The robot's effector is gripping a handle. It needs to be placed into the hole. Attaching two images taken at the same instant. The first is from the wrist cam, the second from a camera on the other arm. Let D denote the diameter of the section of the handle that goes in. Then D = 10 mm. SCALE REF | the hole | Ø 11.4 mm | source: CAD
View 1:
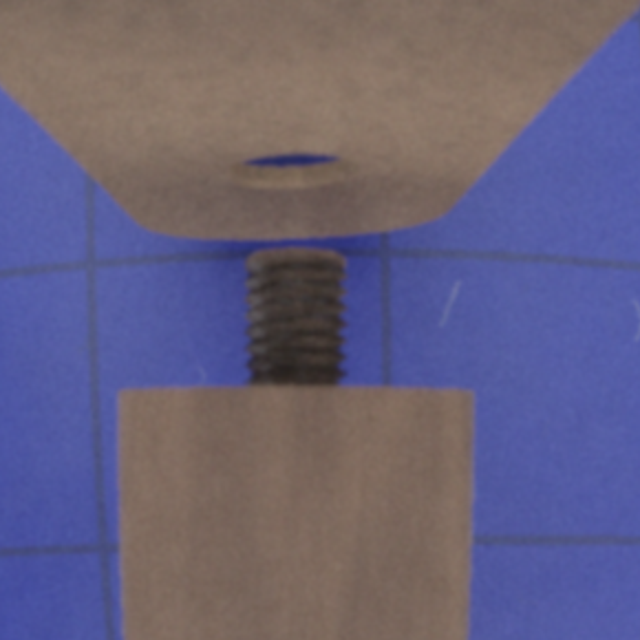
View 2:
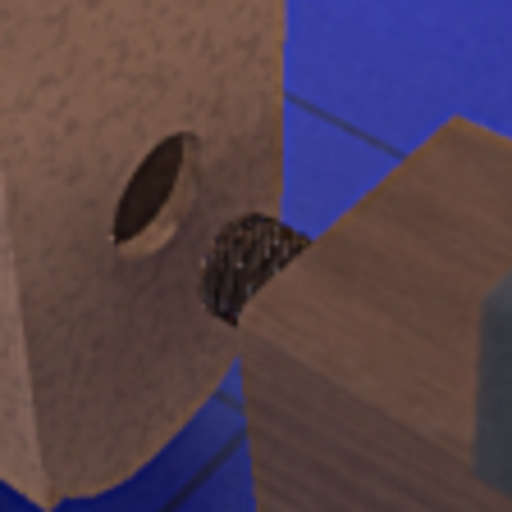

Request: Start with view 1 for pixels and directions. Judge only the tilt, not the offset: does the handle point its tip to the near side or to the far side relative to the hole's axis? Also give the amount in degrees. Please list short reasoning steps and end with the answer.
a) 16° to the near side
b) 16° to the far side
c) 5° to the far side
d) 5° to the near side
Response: Tip at (296,259)
30 mm back along its center line: (295,571)
If it were straight, that would be at (309,566)
The difference has a component of 5.8 px to the near side
At about 2.16 px/mm, that's 5.8 / 2.16 = 2.7 mm
Its tail end leans asin(2.7 / 30) = 5° that way, so its tip points to the far side
Final answer: c
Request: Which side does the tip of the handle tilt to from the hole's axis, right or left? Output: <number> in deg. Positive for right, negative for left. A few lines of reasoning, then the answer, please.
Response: Tip at (296,259)
30 mm back along its center line: (295,571)
If it were straight, that would be at (309,566)
The difference has a component of 13.8 px left
At about 10.32 px/mm, that's 13.8 / 10.32 = 1.3 mm
Its tail end leans asin(1.3 / 30) = 2° that way, so its tip points right
Final answer: 2
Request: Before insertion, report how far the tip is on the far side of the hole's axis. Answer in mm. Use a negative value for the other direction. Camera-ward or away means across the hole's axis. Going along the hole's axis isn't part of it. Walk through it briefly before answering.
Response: View 1: tip at (296,259), hole at (291,172)
View 2: tip at (233,261), hole at (160,195)
Let g be the gap along the axis, d the offset away from view 1's camera, and s the offset to the right in view 1
s ≈ 0.0 mm
In view 1 it looks 8.5 mm out along the axis: 0.97 g + 0.26 d = 8.5
In view 2 it looks 1.8 mm across the axis (down is positive): 0.58 d - 0.81 s = 1.8
Solving: g = 7.9 mm, d = 3.1 mm
Final answer: 3.1
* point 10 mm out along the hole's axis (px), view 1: (296,275)
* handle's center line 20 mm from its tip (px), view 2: (425,366)
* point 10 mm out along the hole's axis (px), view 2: (252,247)
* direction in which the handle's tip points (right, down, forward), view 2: [-0.74, -0.36, 0.57]
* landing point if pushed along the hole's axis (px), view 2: (161,220)
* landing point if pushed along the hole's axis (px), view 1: (292,180)
